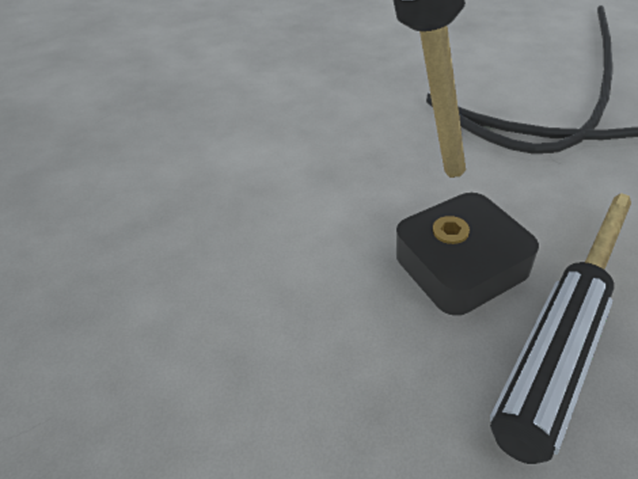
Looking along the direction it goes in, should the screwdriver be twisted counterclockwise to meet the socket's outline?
Yes.
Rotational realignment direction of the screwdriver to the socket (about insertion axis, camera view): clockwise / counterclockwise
counterclockwise
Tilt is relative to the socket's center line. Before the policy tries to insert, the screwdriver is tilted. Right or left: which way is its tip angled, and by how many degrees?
Right, 12 degrees
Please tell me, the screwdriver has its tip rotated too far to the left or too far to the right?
Too far to the right.
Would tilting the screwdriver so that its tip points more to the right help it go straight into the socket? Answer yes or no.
no
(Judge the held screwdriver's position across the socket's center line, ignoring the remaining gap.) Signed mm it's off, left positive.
1 mm
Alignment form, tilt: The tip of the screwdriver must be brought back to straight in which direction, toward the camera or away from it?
The tip must be brought back 5° toward the camera.
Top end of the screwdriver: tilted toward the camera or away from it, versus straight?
Toward
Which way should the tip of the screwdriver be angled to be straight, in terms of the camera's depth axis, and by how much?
Toward the camera, 5°
